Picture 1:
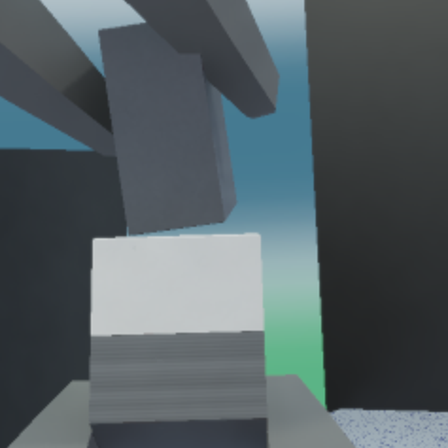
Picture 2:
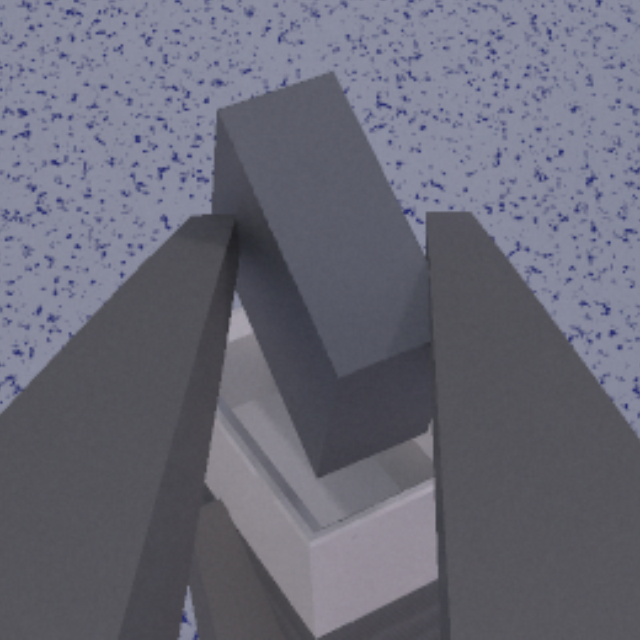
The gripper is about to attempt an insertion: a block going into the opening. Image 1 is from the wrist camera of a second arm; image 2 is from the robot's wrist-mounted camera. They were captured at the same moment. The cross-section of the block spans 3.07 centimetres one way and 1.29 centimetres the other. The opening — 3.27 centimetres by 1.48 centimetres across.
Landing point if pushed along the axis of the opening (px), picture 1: (187, 286)

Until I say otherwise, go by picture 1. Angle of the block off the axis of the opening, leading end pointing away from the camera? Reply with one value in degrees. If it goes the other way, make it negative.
28

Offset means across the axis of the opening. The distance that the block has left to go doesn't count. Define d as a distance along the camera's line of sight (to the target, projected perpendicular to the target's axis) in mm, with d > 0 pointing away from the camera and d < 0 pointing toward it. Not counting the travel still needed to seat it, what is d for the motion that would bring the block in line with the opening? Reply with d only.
1.2

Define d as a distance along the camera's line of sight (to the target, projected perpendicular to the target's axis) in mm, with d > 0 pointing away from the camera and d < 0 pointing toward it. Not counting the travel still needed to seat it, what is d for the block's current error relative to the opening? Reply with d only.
-1.2
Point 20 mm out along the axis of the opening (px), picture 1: (181, 160)

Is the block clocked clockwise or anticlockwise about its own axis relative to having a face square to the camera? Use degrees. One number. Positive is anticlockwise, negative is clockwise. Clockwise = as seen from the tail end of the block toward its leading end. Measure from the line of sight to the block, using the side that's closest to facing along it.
-6
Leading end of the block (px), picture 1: (187, 218)
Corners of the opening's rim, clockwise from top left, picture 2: (189, 343), (300, 300), (442, 458), (321, 513)
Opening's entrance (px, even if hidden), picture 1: (183, 289)

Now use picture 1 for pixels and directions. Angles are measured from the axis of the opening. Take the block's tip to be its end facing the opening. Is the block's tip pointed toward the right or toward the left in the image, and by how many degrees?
Toward the right, 8°

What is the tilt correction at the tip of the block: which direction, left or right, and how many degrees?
Left, 8°
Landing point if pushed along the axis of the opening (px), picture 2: (320, 401)
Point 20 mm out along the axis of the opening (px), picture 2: (299, 253)
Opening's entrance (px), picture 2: (310, 398)
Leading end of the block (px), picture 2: (315, 329)

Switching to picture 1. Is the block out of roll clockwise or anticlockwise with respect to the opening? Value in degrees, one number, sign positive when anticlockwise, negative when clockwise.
-5
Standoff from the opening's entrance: 10.2 mm
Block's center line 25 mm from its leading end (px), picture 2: (333, 227)

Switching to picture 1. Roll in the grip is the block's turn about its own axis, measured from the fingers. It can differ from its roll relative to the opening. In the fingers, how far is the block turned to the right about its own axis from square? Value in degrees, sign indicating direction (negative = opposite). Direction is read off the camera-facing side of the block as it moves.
24
